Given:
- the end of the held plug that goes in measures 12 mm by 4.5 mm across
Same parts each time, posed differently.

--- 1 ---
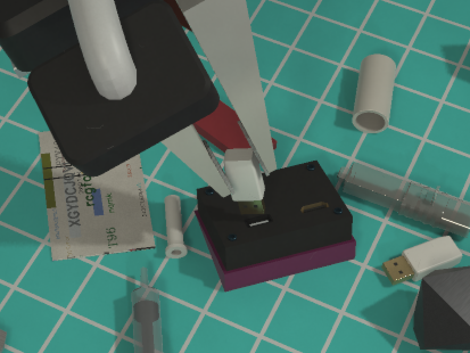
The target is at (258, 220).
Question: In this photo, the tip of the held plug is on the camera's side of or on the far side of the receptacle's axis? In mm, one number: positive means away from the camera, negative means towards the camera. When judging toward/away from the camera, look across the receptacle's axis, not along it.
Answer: -0.9
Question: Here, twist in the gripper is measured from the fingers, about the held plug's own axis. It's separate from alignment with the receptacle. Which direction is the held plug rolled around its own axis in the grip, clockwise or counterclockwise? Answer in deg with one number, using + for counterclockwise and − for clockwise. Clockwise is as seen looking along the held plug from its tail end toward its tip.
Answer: -28
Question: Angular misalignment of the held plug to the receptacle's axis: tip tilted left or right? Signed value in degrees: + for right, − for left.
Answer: +9
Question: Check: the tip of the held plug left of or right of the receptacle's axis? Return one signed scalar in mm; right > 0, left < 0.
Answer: -2.5

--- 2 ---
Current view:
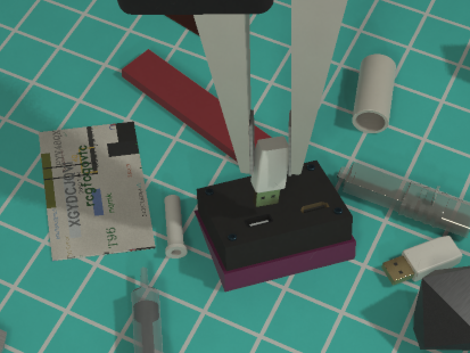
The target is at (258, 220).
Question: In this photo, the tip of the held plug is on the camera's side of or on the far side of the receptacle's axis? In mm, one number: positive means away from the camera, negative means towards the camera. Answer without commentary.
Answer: +1.1
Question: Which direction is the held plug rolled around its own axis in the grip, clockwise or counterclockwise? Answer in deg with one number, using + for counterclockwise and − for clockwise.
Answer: +22
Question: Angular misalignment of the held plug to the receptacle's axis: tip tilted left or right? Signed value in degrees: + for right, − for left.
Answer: -6
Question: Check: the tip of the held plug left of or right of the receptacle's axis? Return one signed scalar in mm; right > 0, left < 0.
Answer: +3.6

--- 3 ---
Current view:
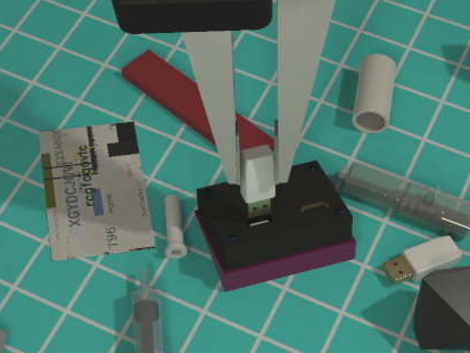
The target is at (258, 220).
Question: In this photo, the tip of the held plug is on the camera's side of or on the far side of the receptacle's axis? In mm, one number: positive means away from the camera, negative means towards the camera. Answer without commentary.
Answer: +0.1
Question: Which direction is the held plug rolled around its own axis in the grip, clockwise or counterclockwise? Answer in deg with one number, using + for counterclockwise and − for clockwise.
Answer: +20
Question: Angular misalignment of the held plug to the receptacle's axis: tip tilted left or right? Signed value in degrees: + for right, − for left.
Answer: 0
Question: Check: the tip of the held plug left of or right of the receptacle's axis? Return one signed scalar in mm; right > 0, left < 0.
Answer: 0.0

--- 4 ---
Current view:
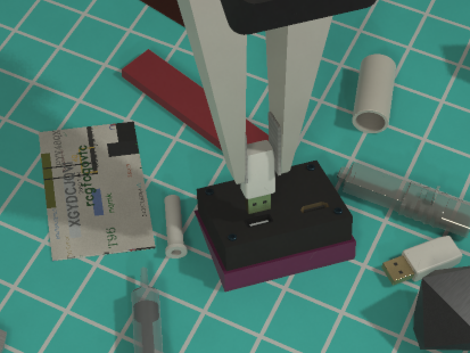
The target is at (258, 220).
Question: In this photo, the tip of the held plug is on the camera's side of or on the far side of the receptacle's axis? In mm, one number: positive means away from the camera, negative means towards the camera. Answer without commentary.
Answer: 0.0
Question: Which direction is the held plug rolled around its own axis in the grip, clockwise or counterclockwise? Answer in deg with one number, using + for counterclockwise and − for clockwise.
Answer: 0
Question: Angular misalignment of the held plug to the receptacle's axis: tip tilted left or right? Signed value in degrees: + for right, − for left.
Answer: 0
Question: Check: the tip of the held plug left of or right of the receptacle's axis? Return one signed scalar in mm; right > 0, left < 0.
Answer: 0.0

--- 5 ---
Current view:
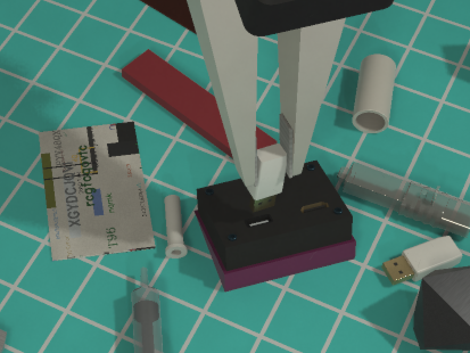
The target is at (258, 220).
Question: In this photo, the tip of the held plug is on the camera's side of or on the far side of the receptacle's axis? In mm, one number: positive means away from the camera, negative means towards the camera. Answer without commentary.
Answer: -1.3
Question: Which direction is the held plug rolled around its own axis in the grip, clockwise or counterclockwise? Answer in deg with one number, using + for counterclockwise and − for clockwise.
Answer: +7
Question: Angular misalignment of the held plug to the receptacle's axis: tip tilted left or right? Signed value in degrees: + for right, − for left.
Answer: -7
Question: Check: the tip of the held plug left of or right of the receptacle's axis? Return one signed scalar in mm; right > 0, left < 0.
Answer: +1.7

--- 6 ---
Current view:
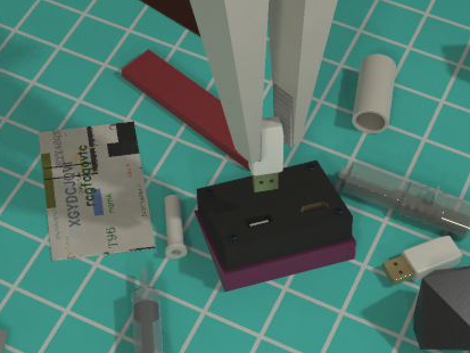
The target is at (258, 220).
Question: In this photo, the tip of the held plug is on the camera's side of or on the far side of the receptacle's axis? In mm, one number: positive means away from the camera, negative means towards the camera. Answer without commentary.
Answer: +1.8
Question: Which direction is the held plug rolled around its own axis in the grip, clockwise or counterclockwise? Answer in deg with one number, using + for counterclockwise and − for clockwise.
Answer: -21
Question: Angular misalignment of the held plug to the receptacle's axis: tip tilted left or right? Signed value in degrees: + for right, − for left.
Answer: -1
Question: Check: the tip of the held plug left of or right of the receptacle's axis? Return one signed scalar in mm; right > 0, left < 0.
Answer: +3.6

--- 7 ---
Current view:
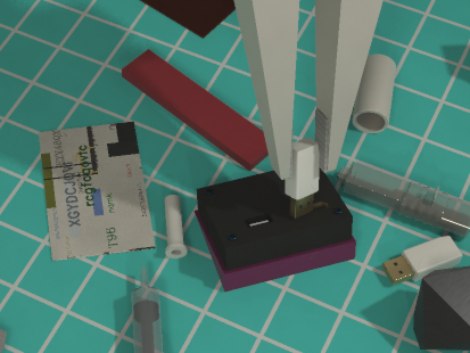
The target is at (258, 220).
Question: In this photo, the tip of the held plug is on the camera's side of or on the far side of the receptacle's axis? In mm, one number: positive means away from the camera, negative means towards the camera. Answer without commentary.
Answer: +4.5
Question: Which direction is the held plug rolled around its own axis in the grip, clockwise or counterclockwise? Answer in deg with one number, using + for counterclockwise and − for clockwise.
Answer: +21
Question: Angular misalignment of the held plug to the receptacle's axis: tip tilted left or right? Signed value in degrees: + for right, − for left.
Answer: -1
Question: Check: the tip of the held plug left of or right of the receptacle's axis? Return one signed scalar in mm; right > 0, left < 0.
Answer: +21.4

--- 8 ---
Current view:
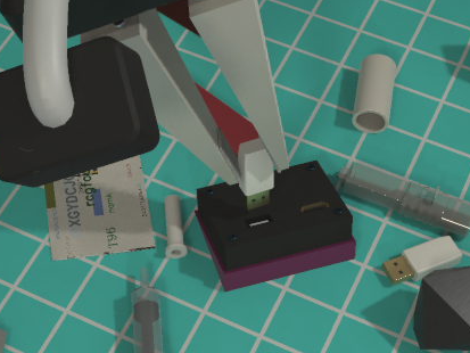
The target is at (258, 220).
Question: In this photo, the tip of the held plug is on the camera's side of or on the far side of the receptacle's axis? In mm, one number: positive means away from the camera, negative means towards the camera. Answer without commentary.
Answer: +1.4
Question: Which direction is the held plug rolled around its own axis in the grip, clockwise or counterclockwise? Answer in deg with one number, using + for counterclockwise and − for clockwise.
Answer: +21
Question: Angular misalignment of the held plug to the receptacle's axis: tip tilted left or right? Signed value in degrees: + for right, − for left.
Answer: 0
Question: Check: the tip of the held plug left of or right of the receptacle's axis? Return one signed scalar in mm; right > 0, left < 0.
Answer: -0.7
